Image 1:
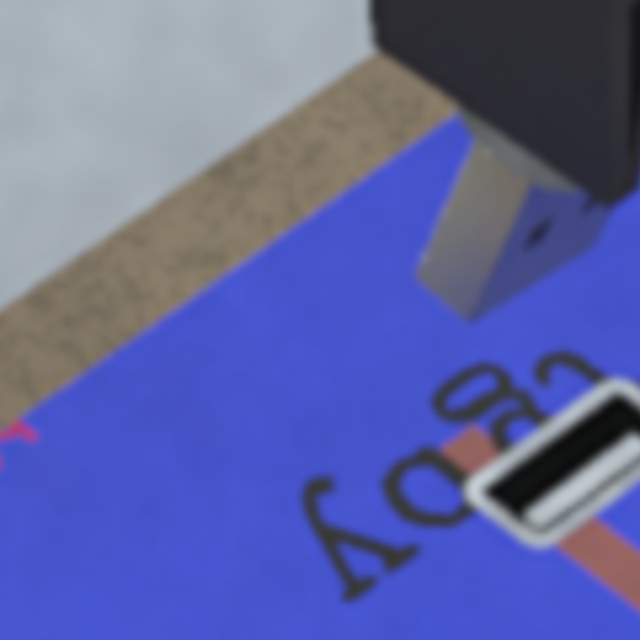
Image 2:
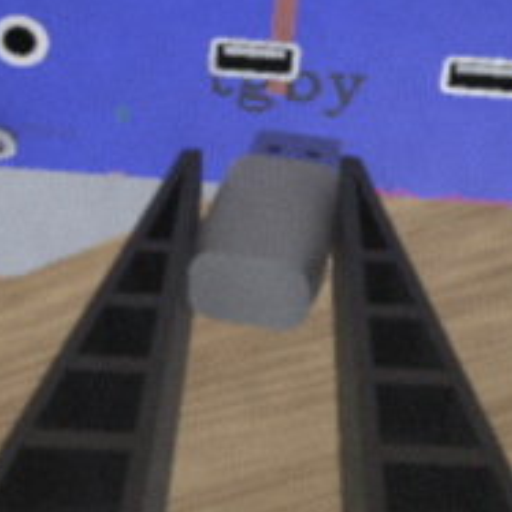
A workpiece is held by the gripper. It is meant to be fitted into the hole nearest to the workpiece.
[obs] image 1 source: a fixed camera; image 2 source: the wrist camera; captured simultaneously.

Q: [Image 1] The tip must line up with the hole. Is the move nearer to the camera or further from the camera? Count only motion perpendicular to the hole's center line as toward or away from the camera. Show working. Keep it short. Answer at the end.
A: Image 1: tip at [504, 263], hole at [578, 463]
Image 2: tip at [299, 147], hole at [254, 59]
Let g be the gap along the axis, d the offset away from image 1's camera, and s the offset to the right in image 1
s ≈ -6.3 mm
In image 1 it looks 10.3 mm out along the axis: 0.68 g + 0.73 d + 0.01 s = 10.3
In image 2 it looks 7.4 mm across the axis (right is positive): -0.82 d - 0.58 s = 7.4
Solving: g = 20.1 mm, d = -4.6 mm
Answer: further

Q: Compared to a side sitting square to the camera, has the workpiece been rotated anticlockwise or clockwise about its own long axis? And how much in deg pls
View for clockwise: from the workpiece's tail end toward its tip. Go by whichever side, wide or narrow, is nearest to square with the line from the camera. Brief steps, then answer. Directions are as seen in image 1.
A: Across its tip, its midline runs from [475, 239] to [534, 287]
Square to the camera, that would run from [468, 247] to [541, 279]
So it's rolled about 24° clockwise
Answer: clockwise, 24°

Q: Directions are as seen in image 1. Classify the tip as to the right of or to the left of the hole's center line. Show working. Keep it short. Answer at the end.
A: Tip at [504, 263], hole at [578, 463]
Gap along the axis ≈ 20.1 mm
Pushed straight in, it lands at [461, 501]
Its miss has a component of 107.9 px to the left
Scale that way ≈ 17.08 px/mm
Offset = 107.9 / 17.08 = 6.3 mm
Answer: left

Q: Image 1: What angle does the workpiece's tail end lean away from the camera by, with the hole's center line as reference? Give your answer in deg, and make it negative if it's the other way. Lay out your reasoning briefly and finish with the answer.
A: If it were straight, the workpiece would be seen about 44° from end-on
It's seen about 50° from end-on
Its tail end leans 50 - 44 = 6° further from the camera, so its tip points nearer to the camera
Answer: 6

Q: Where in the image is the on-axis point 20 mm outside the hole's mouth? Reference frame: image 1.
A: [625, 227]

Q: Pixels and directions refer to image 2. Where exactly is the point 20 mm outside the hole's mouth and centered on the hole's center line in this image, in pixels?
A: [248, 127]

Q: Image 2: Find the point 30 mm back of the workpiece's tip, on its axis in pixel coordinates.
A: [255, 270]

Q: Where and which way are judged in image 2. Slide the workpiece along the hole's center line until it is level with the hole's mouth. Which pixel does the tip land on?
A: [299, 76]
